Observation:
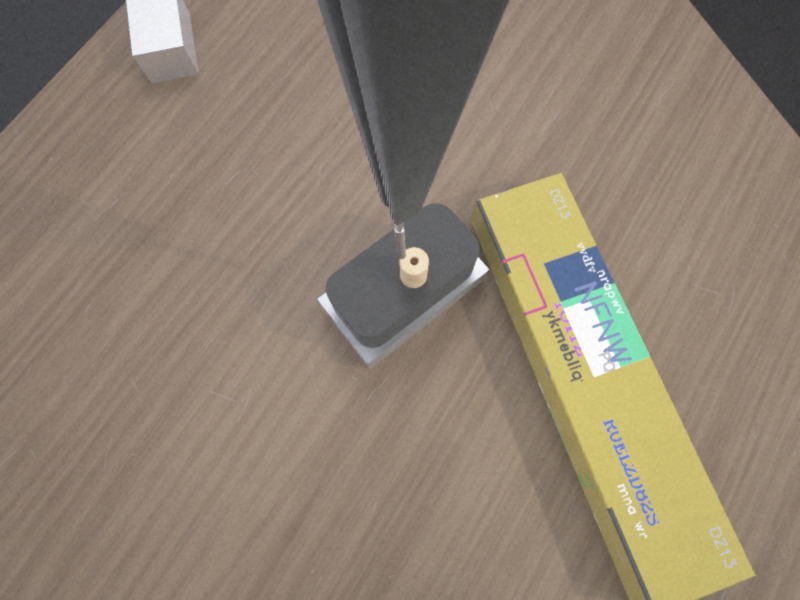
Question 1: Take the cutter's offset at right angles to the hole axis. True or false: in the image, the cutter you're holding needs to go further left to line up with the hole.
False
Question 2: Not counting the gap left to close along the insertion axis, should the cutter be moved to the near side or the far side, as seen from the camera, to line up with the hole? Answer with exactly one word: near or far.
far
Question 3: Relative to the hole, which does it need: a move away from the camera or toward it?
away
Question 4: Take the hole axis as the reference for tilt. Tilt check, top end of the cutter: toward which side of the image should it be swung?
Right
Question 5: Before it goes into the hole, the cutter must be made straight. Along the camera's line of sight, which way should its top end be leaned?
Toward the camera
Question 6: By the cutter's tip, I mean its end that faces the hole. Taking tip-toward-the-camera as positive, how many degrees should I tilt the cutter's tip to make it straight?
-2 degrees
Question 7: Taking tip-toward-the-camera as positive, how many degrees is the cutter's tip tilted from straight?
2 degrees
